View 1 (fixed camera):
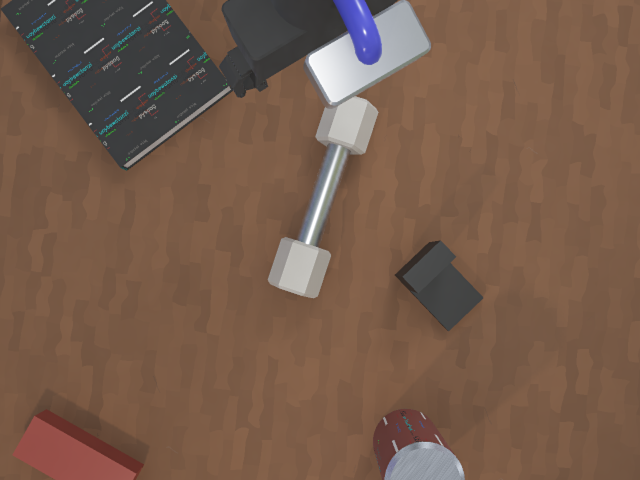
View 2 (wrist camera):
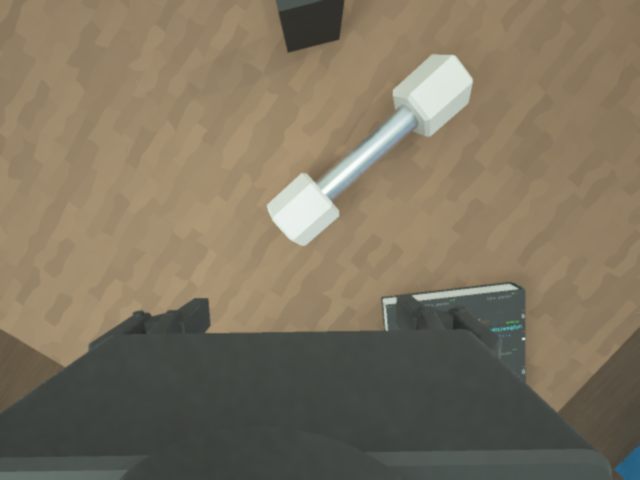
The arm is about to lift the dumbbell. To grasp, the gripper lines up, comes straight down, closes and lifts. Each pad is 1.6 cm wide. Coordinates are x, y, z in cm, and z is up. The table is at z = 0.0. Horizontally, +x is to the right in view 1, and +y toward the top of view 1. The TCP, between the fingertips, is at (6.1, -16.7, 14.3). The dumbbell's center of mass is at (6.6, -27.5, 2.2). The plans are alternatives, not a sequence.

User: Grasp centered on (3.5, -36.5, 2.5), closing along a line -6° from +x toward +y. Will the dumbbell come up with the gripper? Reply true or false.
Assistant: false

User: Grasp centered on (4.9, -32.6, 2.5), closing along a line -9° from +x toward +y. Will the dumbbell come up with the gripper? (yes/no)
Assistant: no

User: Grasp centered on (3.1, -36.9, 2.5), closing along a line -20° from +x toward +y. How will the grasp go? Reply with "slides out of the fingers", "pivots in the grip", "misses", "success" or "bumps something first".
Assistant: slides out of the fingers

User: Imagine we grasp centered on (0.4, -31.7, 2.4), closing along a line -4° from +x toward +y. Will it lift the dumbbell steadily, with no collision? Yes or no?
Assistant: No

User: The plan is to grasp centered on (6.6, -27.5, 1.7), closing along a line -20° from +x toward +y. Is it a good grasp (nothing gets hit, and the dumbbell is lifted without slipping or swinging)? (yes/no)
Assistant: yes

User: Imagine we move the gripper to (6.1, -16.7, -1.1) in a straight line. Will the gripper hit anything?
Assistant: Yes

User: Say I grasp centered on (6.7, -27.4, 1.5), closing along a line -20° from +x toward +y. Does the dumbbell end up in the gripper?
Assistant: Yes.

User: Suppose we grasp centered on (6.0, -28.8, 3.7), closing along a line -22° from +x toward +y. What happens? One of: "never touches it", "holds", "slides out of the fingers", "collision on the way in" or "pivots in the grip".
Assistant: never touches it

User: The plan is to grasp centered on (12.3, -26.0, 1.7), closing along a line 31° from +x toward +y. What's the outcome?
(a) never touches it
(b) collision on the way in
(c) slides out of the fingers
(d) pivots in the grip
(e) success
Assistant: b

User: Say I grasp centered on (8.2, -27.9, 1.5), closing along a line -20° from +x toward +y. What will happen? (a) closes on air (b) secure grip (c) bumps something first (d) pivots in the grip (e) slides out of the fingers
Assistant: b
